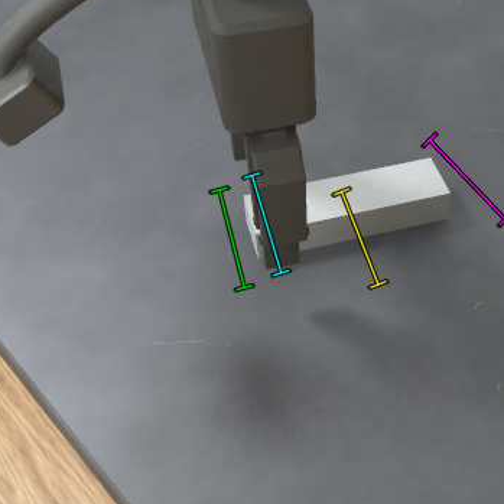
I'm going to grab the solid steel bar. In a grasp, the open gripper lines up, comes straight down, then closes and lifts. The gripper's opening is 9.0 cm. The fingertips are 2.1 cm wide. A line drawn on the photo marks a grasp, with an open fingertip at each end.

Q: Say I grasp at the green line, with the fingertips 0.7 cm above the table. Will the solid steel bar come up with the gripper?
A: No
